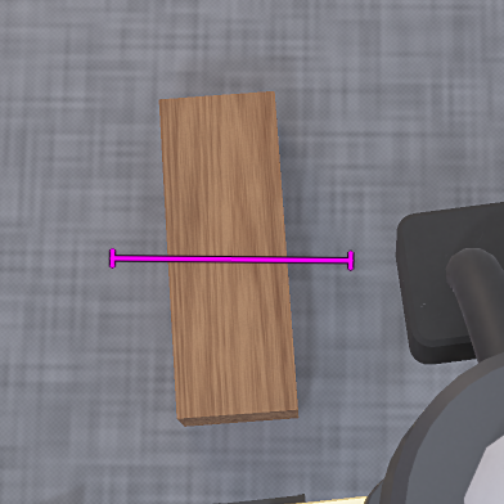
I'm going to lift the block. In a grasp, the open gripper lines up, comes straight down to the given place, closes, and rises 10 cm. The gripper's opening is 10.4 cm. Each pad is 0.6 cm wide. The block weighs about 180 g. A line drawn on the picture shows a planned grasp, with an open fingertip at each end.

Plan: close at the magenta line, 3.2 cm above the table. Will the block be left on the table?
No
